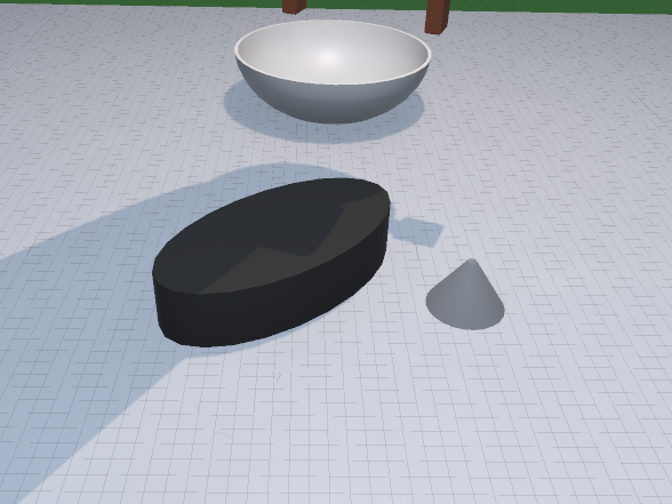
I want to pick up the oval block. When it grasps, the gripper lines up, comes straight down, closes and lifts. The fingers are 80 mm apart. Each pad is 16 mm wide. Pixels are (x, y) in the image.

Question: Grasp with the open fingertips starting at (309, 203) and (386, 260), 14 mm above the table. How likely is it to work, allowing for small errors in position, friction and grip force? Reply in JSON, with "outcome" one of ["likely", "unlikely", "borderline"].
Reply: {"outcome": "borderline"}
